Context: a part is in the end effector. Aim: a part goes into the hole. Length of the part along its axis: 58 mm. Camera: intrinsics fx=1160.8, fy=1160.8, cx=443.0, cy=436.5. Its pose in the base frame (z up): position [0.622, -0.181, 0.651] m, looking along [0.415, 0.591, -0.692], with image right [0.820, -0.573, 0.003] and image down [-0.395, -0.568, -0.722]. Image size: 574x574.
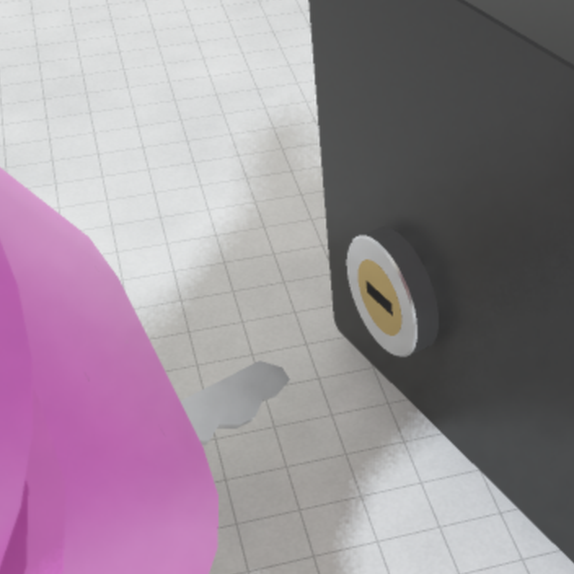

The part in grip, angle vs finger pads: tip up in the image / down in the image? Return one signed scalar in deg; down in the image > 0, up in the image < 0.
-5
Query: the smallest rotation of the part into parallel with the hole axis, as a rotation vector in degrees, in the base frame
[0, 0, -6]
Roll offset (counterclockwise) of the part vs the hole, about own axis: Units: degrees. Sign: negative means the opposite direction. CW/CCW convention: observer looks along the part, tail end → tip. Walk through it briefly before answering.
Across its tip, its midline runs from [280, 369] to [288, 381]
Matched to the hole, that would run from [280, 372] to [288, 379]
So it's rolled about 37° clockwise
=> -37
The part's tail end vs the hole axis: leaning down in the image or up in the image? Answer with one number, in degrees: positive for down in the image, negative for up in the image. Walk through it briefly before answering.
Tip at [284, 375]
10 mm back along its center line: [236, 400]
If it were straight, that would be at [233, 397]
The difference has a component of 4.3 px down in the image
At about 5.84 px/mm, that's 4.3 / 5.84 = 0.7 mm
Its tail end leans asin(0.7 / 10) = 4° that way, so its tip points up in the image
=> 4
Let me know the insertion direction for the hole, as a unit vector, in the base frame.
[1.00, 0.00, 0.00]
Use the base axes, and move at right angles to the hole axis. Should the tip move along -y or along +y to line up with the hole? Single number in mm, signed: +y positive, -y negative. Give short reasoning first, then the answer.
Move down in the image ≈ -6.2 mm, along [0.00, -0.67, -0.74]
Move farther from the camera ≈ -6.2 mm, along [0.00, 0.74, -0.67]
y: -6.2 × -0.67 + -6.2 × 0.74 = -0.4 mm
=> -0.4
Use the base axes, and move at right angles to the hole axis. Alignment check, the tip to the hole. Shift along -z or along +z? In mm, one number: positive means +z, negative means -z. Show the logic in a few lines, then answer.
Move down in the image ≈ -6.2 mm, along [0.00, -0.67, -0.74]
Move farther from the camera ≈ -6.2 mm, along [0.00, 0.74, -0.67]
z: -6.2 × -0.74 + -6.2 × -0.67 = 8.7 mm
=> 8.7
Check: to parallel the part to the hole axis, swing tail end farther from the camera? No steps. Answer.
Yes
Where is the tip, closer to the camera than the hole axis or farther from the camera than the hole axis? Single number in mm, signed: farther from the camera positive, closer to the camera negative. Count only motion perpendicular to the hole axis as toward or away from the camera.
6.2
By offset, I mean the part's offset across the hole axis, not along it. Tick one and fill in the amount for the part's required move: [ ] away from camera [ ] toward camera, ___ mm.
Toward camera, 6.2 mm
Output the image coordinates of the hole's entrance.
[379, 297]
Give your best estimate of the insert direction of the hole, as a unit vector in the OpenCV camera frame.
[0.82, -0.39, 0.42]
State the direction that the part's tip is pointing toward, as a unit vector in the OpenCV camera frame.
[0.76, -0.46, 0.47]
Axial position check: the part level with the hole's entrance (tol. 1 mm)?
No
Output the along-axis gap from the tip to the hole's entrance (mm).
19.9
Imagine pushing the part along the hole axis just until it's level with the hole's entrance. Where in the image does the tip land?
[379, 335]
